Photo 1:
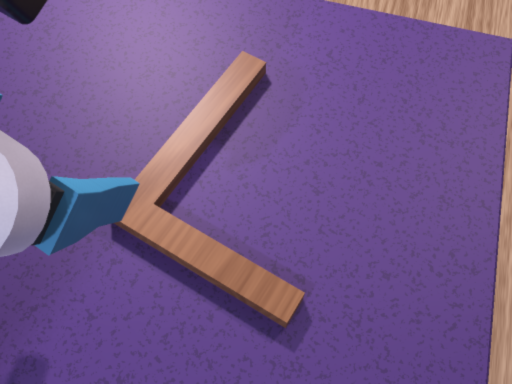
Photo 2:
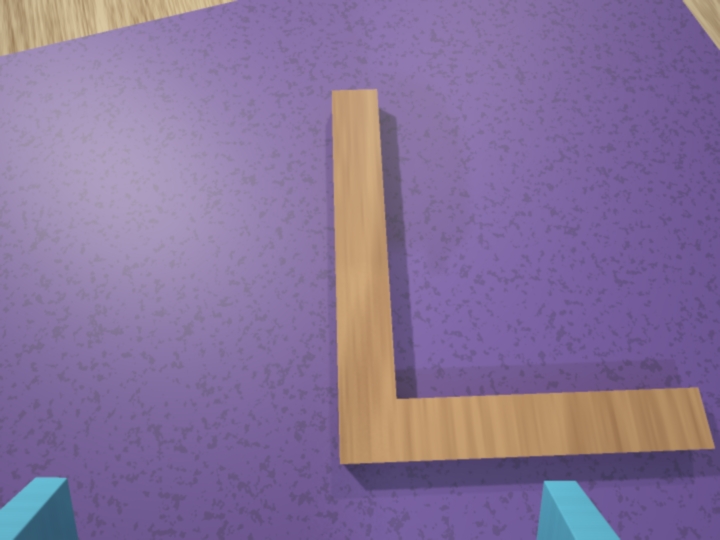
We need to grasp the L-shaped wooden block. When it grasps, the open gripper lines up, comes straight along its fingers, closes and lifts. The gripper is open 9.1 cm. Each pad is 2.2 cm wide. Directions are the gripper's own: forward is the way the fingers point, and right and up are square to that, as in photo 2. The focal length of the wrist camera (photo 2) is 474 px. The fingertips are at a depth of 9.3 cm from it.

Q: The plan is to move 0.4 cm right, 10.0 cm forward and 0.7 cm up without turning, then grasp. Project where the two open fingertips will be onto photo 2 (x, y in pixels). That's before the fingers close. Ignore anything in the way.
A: (230, 313) and (459, 315)

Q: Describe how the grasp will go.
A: It's held firmly, and lifts cleanly.

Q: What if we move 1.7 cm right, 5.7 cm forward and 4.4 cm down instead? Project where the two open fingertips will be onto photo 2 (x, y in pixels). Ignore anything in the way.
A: (243, 502) and (513, 504)

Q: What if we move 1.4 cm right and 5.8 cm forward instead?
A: (227, 382) and (516, 384)

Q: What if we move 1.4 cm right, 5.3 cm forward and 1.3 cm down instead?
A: (226, 428) and (518, 430)
